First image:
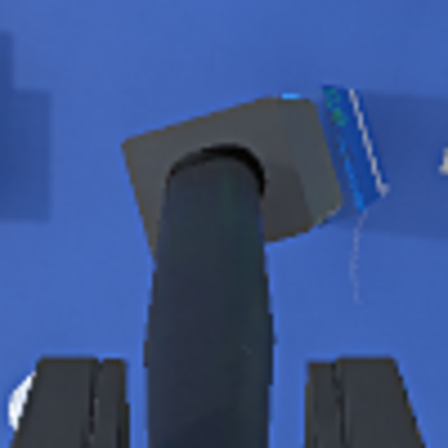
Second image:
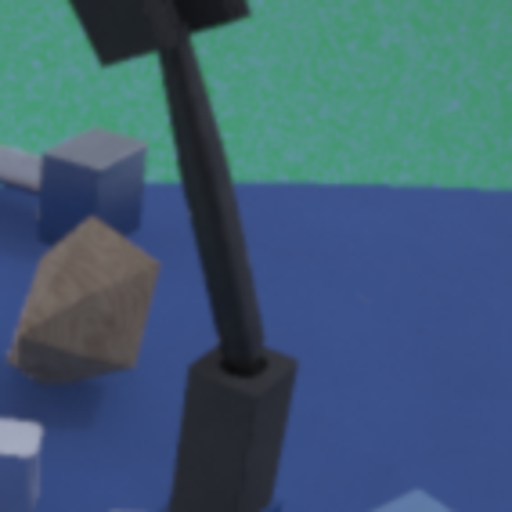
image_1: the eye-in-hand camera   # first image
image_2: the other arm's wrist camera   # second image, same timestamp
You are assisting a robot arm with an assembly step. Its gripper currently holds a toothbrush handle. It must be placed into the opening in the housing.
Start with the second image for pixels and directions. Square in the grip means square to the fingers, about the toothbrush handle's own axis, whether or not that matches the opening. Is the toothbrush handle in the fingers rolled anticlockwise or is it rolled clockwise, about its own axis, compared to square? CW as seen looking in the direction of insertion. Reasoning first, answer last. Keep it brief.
Across its leading end, its midline runs from (235, 358) to (255, 360)
Square in the fingers, that would run from (237, 356) to (253, 362)
So it's rolled about 17° anticlockwise
So: Anticlockwise
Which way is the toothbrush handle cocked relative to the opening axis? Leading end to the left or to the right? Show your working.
Leading end at (245, 359)
50 mm back along its center line: (200, 153)
If it were straight, that would be at (275, 155)
The difference has a component of 75.3 px to the left
At about 4.82 px/mm, that's 75.3 / 4.82 = 15.6 mm
Its rear end leans asin(15.6 / 50) = 18° that way, so its leading end points to the right
So: Right
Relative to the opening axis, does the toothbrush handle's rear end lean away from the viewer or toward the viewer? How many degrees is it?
Away, 1°
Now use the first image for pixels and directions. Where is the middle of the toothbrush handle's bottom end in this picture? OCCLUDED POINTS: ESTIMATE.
(210, 186)
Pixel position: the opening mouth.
(215, 184)
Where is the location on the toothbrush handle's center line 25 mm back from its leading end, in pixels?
(210, 255)
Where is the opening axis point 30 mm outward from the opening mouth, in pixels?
(160, 200)
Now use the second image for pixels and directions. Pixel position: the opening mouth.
(244, 364)
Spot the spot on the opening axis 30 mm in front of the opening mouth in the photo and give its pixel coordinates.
(262, 245)
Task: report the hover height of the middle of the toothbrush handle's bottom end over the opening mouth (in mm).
1.0 mm
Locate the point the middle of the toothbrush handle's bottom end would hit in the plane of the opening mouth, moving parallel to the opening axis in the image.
(245, 363)
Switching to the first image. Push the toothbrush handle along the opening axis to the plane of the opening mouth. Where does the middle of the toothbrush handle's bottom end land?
(212, 185)
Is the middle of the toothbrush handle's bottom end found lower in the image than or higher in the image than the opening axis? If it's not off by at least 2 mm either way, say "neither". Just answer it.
neither
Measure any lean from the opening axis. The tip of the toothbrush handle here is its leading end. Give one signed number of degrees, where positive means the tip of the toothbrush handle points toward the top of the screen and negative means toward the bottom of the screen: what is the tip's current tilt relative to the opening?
14
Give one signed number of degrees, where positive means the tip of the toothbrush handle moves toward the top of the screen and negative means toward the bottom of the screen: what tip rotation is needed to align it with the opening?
-14
